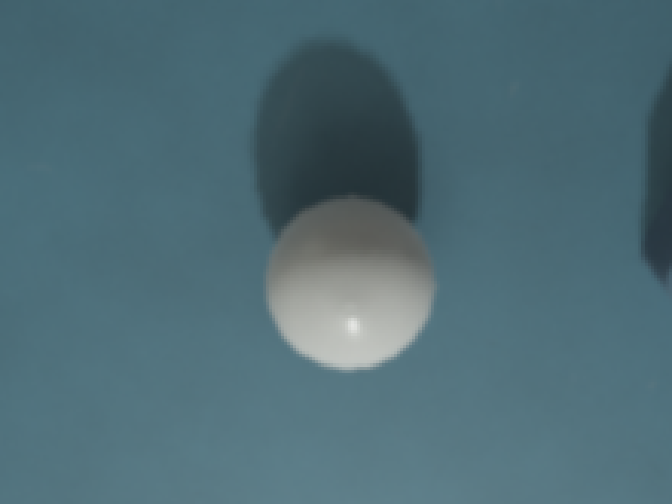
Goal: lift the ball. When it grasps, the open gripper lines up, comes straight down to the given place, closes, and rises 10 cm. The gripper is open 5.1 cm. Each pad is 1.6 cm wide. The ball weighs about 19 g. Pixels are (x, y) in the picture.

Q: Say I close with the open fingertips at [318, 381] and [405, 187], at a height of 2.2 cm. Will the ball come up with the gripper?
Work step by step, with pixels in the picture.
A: Way in: clear.
The fingers overlap it by 1.8 cm from their tips.
Width at the pads: 3.8 cm
Once gripped, the pads press on it about 10° from head-on.
Weight: about 19 g
Center of mass: [349, 283], 0.2 cm horizontally from the middle of where it's gripped
The pads can hold that.
Answer: Yes
